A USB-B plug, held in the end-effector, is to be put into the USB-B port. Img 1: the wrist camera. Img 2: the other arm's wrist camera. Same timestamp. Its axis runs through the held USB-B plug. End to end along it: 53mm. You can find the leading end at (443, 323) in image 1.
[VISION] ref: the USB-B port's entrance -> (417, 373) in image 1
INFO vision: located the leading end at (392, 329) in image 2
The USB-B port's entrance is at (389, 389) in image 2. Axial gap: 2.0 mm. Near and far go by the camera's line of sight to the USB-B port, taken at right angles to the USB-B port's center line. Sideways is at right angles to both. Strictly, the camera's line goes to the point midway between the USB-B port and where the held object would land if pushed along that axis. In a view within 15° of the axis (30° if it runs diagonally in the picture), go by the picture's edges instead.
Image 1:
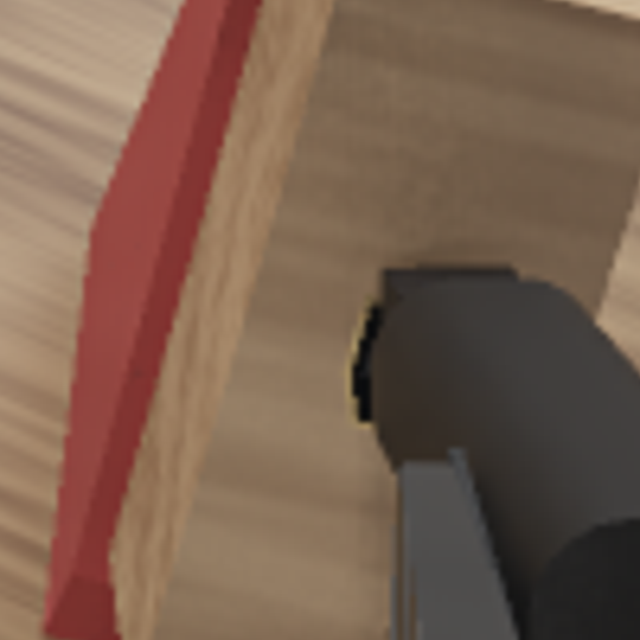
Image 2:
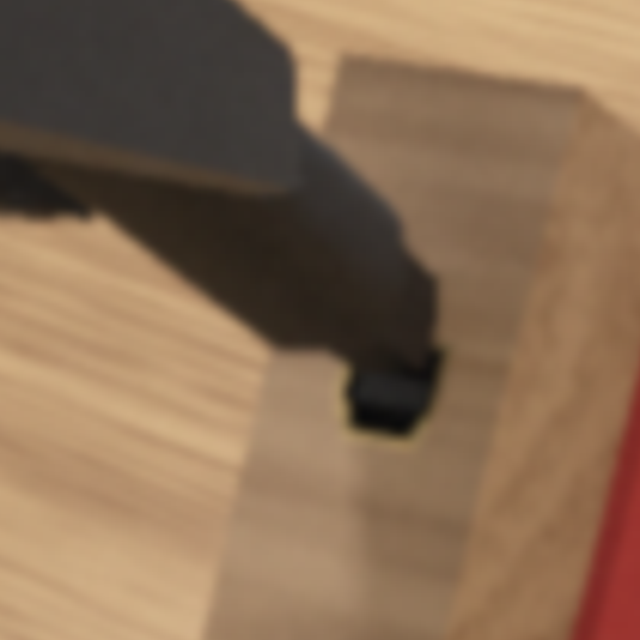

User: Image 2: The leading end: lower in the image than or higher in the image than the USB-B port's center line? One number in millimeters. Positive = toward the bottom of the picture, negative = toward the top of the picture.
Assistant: -4.2
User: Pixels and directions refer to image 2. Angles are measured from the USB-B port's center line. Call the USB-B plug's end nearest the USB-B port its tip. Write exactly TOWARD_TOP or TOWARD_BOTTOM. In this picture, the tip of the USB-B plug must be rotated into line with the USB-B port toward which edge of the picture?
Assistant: TOWARD_TOP
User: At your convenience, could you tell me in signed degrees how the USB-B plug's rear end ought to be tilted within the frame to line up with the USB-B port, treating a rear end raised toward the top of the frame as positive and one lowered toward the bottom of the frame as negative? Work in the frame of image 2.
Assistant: -6°
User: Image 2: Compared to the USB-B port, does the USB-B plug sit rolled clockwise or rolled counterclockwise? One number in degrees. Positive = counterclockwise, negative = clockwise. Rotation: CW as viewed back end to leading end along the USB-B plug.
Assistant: +14
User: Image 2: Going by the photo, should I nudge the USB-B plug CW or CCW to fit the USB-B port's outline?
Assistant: Nudge it 14° CW.
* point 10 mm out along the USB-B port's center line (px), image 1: (443, 437)
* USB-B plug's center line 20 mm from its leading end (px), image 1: (512, 421)
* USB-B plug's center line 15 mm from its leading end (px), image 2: (312, 261)
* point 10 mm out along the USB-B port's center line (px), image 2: (334, 360)
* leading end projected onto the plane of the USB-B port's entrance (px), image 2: (403, 335)
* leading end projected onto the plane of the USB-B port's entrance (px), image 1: (438, 311)
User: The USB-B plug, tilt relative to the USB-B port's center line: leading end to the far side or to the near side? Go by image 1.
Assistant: far side
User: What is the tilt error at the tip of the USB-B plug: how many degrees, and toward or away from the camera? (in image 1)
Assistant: 5° away from the camera
